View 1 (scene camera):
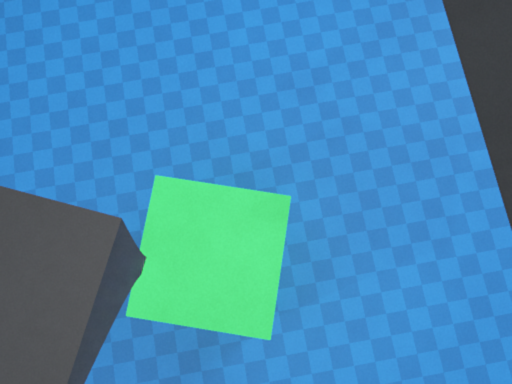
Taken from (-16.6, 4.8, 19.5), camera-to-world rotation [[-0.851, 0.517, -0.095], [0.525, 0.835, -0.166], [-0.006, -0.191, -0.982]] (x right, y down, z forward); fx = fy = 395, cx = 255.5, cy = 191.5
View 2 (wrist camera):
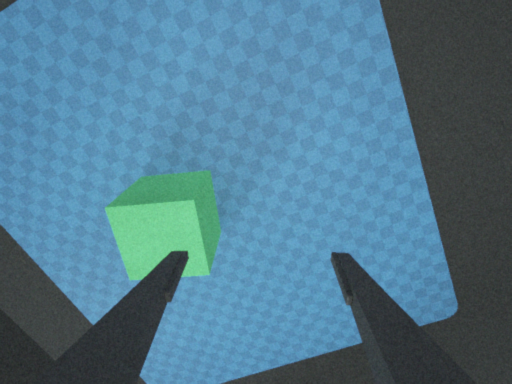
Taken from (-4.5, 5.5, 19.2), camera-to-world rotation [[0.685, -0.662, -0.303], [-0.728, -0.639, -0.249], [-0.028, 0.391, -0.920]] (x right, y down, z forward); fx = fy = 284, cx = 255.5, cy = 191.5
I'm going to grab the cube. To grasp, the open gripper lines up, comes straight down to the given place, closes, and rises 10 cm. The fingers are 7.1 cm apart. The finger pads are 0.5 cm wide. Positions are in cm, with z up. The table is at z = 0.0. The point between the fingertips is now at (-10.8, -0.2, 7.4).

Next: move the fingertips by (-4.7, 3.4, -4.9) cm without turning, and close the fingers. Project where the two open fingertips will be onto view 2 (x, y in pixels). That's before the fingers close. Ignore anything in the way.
(125, 223) and (229, 224)

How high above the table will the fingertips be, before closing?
2.4 cm

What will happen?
It's held firmly, and lifts cleanly.
